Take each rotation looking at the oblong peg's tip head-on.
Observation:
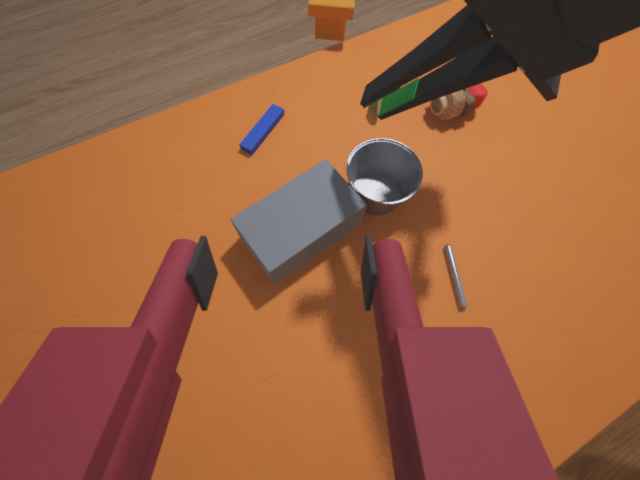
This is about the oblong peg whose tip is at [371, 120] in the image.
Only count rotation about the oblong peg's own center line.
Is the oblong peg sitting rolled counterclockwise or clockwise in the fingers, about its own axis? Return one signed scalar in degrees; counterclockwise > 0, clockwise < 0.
-29
